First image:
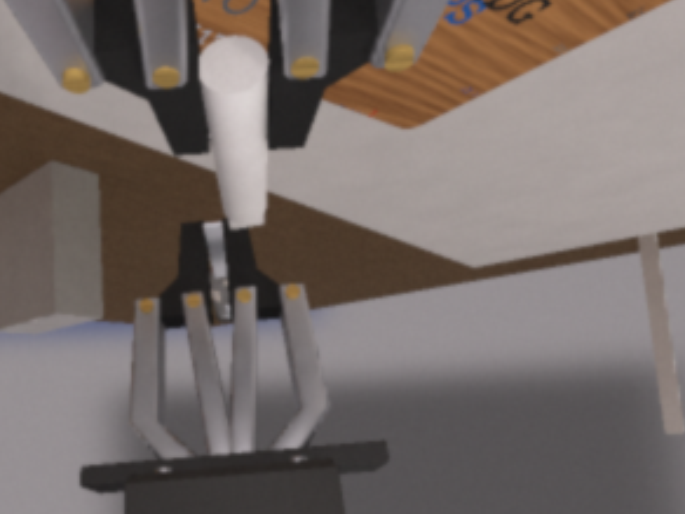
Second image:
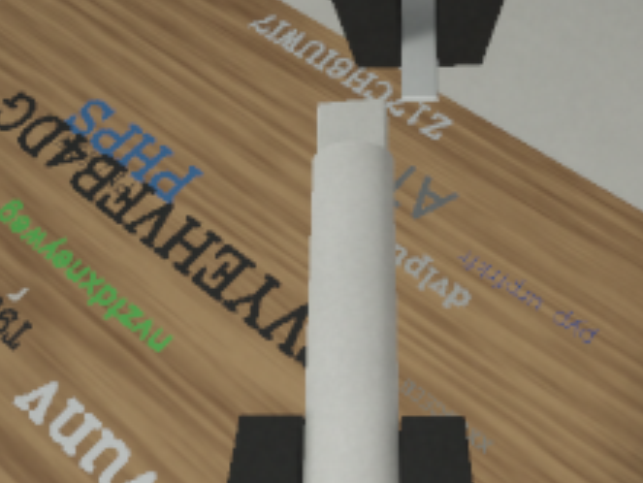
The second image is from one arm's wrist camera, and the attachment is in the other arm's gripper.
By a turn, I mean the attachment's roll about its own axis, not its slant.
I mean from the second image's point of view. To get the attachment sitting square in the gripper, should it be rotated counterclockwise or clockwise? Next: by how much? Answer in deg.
Clockwise, 6 deg
